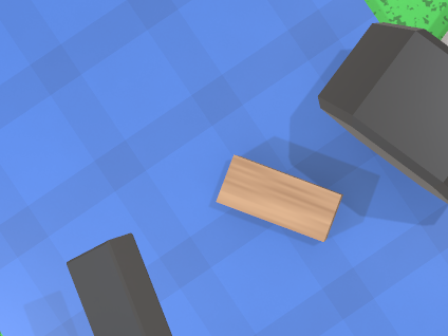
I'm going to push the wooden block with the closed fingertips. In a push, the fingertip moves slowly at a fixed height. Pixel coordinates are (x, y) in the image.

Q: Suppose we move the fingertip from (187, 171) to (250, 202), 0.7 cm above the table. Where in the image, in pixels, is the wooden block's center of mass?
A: (281, 198)

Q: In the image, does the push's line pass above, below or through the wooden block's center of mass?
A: Below it

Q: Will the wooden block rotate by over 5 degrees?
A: Yes
